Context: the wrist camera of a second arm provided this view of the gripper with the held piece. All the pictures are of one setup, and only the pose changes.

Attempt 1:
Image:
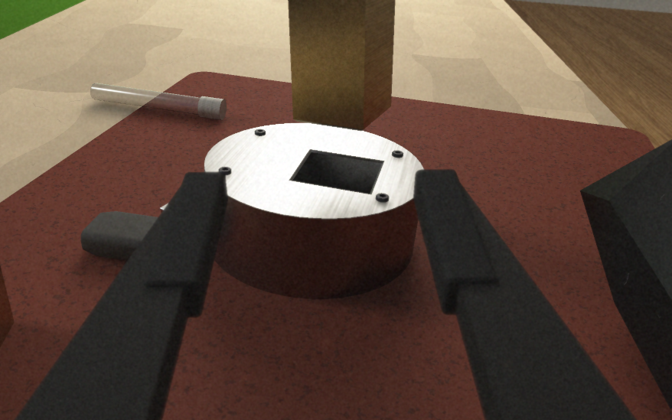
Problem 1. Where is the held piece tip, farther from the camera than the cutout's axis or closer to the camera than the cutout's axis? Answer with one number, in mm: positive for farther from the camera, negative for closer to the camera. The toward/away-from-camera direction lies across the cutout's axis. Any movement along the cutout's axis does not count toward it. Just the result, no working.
2.9

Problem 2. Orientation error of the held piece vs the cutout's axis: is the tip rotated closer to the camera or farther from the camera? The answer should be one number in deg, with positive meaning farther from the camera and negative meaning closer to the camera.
-1
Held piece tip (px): (343, 115)
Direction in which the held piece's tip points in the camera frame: [0.02, 0.87, 0.50]
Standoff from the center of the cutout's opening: 23.4 mm

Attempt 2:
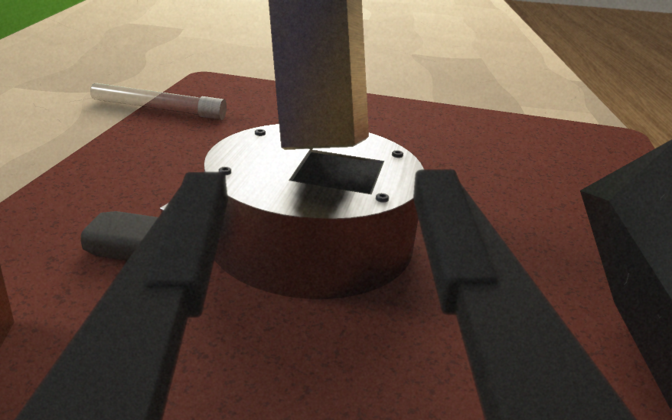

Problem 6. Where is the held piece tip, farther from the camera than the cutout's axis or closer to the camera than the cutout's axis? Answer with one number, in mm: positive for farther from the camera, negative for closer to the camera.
0.7

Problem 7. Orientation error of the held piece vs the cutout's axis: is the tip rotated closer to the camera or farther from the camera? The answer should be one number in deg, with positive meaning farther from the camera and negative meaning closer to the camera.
-17
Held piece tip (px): (326, 144)
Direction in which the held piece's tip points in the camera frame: [0.07, 0.97, 0.23]
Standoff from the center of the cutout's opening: 10.8 mm

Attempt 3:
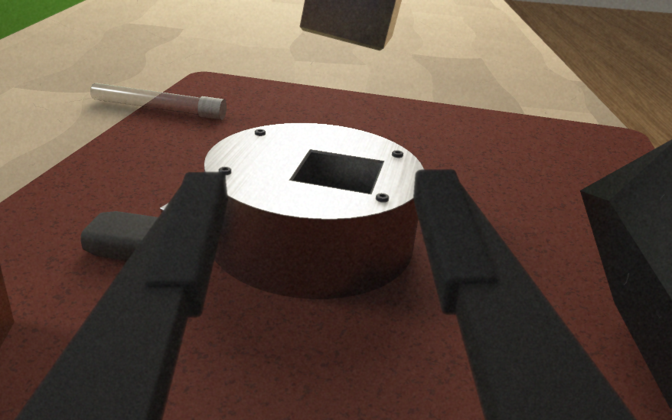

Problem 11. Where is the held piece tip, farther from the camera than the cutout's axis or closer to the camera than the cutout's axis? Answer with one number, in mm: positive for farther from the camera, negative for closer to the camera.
-5.8

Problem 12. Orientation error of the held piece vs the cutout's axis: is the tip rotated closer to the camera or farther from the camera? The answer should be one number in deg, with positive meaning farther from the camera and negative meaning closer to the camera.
-4
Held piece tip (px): (347, 35)
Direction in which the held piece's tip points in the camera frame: [-0.21, 0.86, 0.46]
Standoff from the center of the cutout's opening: 57.5 mm

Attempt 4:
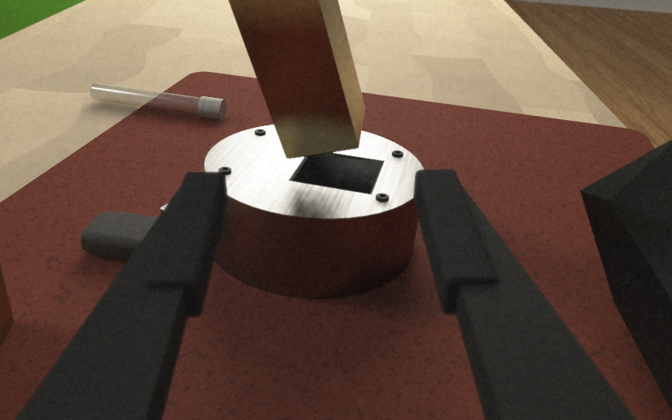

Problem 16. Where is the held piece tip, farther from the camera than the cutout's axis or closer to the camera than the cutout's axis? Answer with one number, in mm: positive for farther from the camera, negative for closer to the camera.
3.0

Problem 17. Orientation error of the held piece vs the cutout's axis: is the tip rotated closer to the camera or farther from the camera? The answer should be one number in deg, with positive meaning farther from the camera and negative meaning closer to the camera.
10
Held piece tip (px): (327, 135)
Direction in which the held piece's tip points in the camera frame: [0.27, 0.74, 0.61]
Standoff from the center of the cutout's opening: 14.2 mm

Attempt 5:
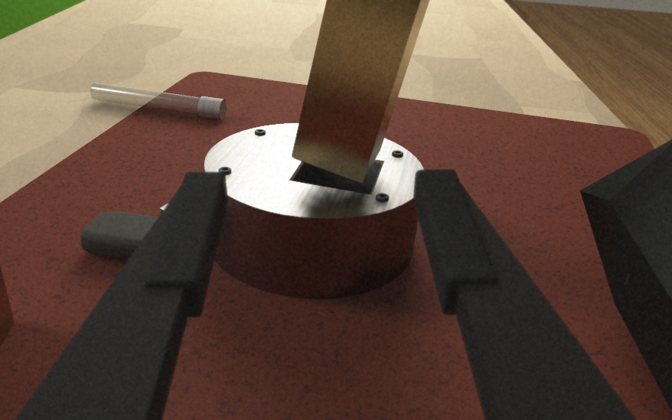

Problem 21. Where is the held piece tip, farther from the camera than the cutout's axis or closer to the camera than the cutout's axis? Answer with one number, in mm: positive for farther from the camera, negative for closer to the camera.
-2.7

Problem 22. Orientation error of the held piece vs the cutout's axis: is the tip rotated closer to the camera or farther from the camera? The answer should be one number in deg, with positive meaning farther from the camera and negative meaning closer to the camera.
6
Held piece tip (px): (336, 155)
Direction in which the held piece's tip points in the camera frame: [-0.22, 0.77, 0.60]
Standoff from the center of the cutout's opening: 7.7 mm

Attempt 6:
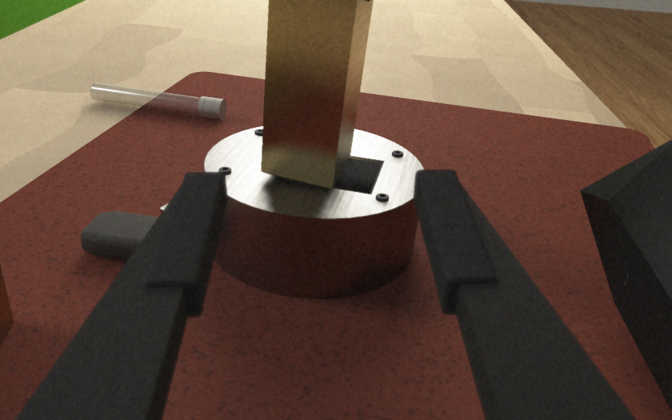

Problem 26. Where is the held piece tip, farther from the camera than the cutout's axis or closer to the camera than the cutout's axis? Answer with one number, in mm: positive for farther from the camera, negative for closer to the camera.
-1.7

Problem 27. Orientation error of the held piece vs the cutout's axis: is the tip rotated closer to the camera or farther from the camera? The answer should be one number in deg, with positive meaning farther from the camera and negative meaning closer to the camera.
6
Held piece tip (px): (307, 164)
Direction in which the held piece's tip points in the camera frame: [-0.10, 0.80, 0.60]
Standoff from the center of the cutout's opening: 2.2 mm
